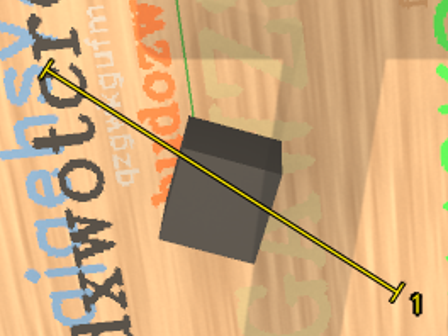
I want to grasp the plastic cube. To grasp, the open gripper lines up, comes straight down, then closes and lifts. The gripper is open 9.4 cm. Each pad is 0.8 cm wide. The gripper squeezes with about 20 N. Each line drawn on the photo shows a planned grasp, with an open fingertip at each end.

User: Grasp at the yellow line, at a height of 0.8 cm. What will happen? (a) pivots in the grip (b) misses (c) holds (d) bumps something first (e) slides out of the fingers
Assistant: c
